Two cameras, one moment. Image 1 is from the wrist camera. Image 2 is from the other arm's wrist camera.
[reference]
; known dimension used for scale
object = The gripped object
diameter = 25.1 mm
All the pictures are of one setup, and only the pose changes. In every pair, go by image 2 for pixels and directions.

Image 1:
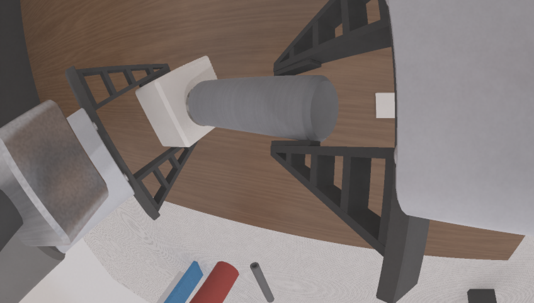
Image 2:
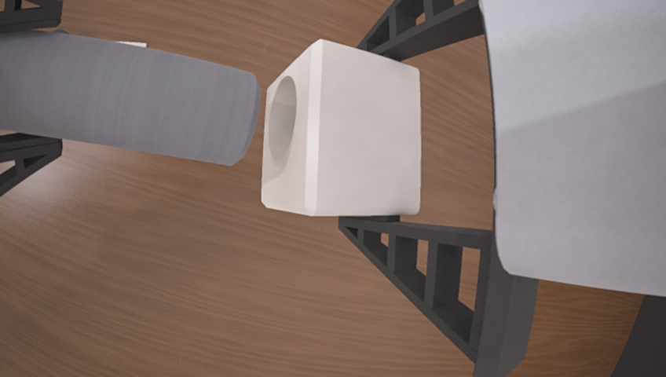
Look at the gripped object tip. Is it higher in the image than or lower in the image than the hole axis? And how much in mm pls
2 mm lower
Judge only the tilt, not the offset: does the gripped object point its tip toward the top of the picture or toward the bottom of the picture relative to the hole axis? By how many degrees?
7° down
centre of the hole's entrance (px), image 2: (280, 118)

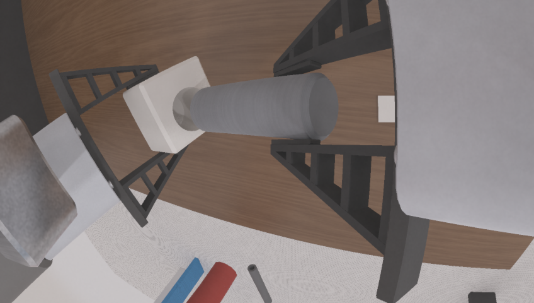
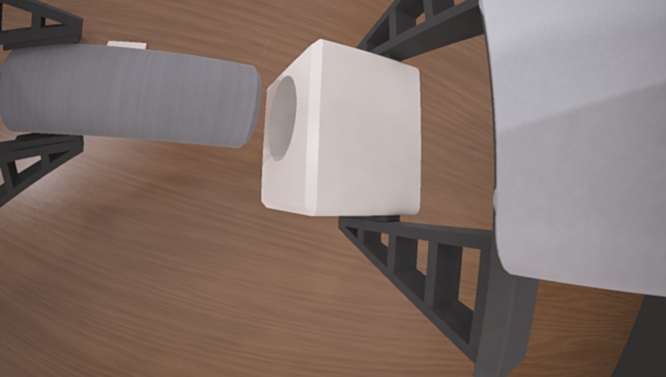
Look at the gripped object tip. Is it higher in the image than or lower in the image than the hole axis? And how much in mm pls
2 mm higher
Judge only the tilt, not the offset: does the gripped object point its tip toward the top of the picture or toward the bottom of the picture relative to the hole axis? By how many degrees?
2° down
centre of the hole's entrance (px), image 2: (280, 118)

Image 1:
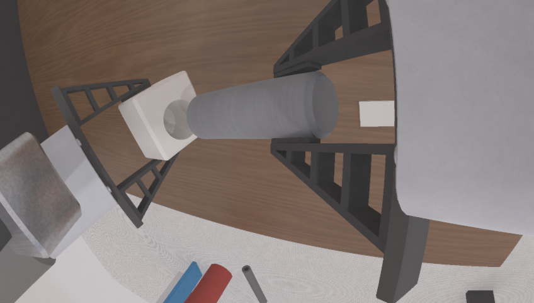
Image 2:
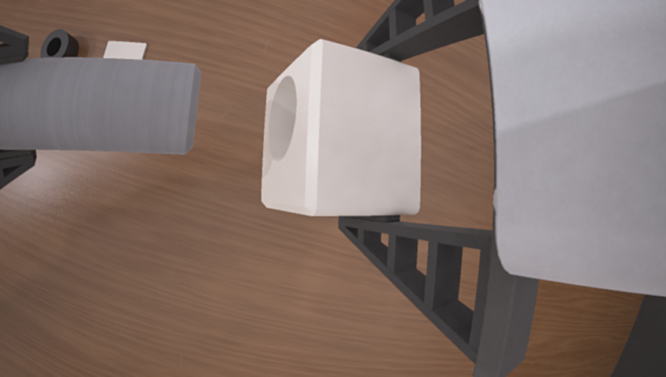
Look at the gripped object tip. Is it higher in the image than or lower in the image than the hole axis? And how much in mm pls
0 mm
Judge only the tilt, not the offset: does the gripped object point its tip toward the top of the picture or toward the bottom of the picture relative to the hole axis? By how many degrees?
0°
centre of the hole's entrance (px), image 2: (280, 118)

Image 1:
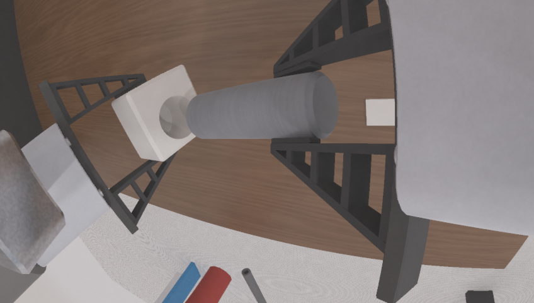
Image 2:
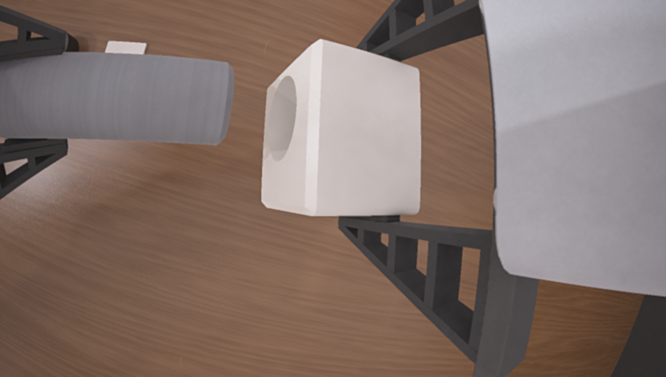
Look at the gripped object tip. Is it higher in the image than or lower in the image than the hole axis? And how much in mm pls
2 mm higher
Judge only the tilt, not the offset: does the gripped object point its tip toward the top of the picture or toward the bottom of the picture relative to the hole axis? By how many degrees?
0°
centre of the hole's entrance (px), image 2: (280, 118)

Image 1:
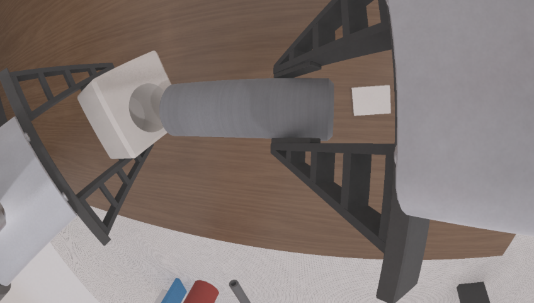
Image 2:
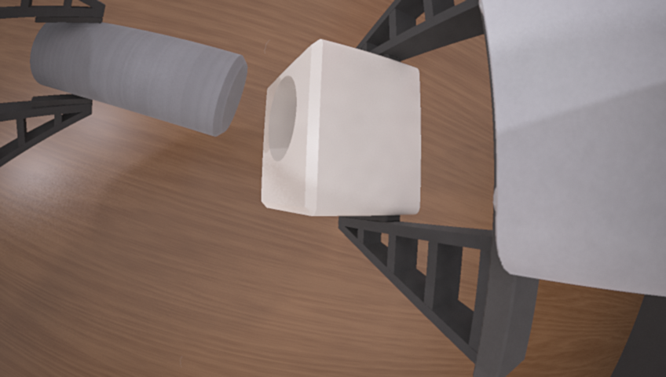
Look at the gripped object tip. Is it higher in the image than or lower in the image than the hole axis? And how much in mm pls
4 mm higher
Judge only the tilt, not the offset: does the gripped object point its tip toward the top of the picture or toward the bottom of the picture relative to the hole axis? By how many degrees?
11° down
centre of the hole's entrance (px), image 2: (280, 118)
